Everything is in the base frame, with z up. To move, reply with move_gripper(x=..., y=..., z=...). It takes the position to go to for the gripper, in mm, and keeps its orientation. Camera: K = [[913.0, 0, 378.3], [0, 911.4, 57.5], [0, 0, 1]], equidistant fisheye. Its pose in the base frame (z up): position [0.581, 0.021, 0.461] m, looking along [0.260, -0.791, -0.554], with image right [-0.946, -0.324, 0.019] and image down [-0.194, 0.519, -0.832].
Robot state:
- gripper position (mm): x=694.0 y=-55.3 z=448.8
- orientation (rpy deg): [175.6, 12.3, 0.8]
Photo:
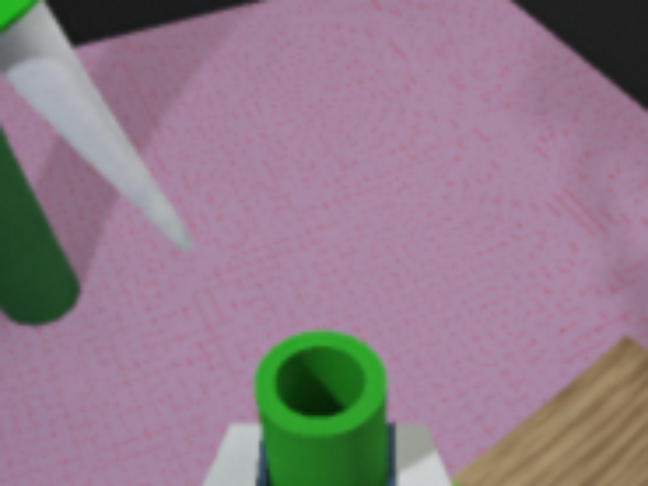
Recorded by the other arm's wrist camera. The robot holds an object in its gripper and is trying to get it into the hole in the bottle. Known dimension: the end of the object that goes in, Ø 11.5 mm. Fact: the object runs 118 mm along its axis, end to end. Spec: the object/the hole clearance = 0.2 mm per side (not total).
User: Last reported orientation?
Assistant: [175.6, 12.3, 0.8]
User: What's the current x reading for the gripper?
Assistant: 694.0 mm
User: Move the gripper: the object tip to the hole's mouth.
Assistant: move_gripper(x=666.2, y=-39.2, z=448.7)
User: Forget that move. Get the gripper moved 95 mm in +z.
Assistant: move_gripper(x=694.0, y=-55.3, z=543.8)
